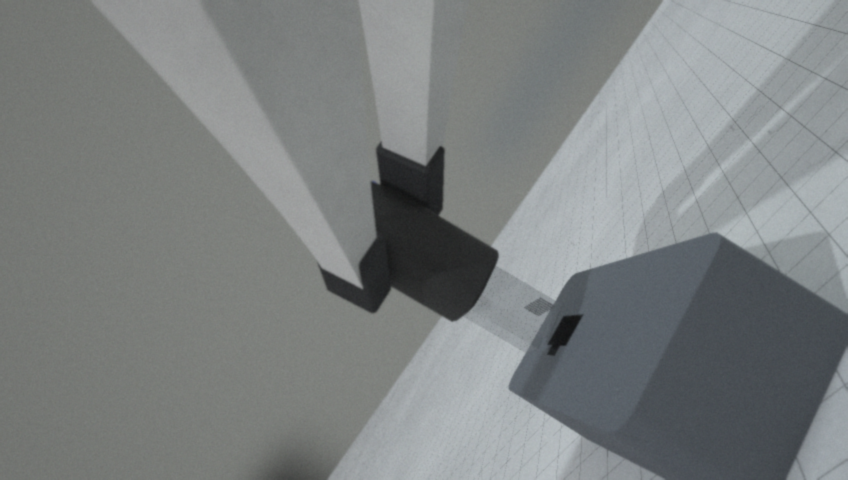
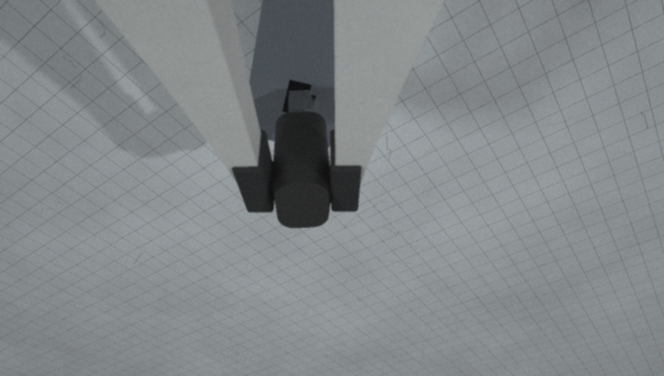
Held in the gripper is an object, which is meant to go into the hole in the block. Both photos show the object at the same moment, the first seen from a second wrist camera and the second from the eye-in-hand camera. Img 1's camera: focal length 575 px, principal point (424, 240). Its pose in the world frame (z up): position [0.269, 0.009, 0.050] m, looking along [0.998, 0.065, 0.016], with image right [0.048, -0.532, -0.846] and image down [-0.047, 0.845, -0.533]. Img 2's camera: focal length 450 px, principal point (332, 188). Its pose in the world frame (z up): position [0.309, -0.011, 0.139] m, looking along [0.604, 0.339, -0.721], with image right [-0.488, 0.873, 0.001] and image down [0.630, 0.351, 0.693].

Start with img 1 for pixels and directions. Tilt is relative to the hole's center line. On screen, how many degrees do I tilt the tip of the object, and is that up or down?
2°, down

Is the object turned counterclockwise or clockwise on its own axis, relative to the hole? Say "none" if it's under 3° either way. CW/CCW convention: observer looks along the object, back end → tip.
counterclockwise

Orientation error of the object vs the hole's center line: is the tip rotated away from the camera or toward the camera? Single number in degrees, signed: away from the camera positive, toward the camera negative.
3

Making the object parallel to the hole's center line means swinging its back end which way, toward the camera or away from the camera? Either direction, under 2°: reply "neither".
away

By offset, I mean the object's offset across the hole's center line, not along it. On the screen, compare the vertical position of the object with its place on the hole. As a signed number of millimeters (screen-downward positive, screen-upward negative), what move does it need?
-1.7 mm

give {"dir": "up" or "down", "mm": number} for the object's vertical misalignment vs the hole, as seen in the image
{"dir": "down", "mm": 1.7}
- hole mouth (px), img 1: (564, 330)
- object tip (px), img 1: (543, 327)
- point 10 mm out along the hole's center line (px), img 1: (520, 302)
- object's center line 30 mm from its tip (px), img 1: (409, 248)
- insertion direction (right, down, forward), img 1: [0.85, 0.53, -0.02]
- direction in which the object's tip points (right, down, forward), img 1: [0.86, 0.51, 0.04]
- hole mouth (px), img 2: (296, 98)
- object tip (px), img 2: (301, 107)
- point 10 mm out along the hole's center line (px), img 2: (294, 117)
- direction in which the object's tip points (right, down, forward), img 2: [-0.06, -0.66, 0.75]
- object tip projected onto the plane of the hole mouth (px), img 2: (301, 100)
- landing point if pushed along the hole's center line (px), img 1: (560, 337)

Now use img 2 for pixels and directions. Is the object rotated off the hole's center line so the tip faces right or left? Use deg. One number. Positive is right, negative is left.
-3
